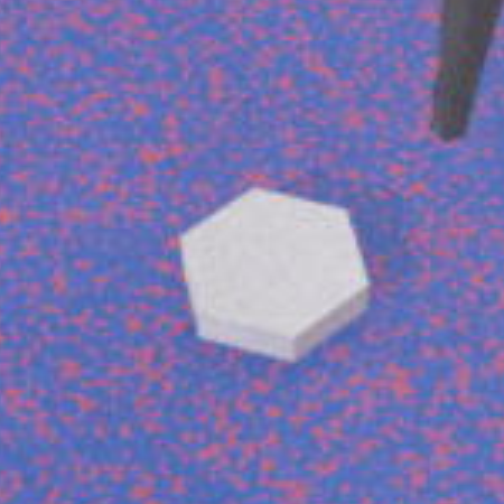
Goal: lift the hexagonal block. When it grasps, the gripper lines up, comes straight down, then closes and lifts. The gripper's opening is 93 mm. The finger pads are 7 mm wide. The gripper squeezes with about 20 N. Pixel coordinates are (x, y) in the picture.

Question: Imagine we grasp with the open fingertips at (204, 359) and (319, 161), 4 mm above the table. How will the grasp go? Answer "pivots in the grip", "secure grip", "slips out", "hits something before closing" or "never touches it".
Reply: secure grip
